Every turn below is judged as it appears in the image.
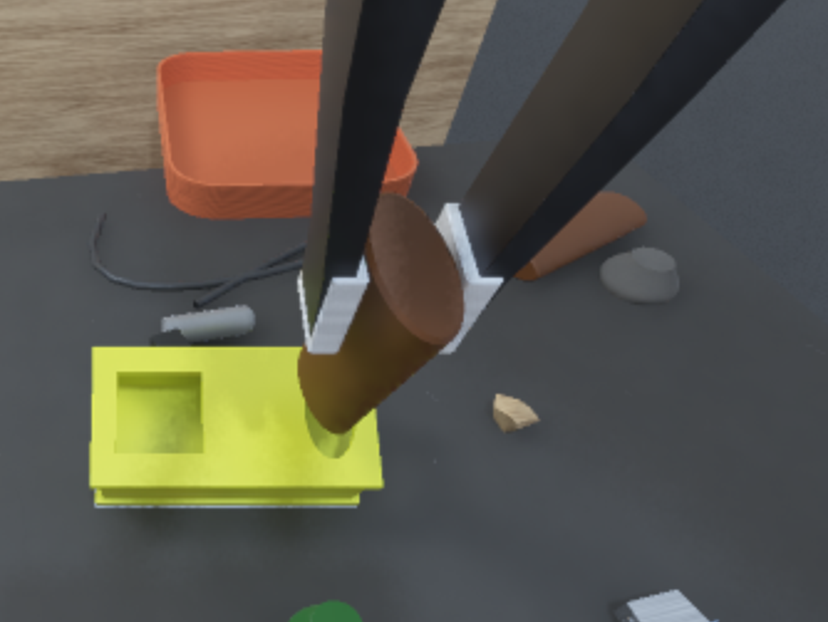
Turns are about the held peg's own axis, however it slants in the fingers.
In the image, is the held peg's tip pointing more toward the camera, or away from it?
Away
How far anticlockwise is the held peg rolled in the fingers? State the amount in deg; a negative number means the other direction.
19
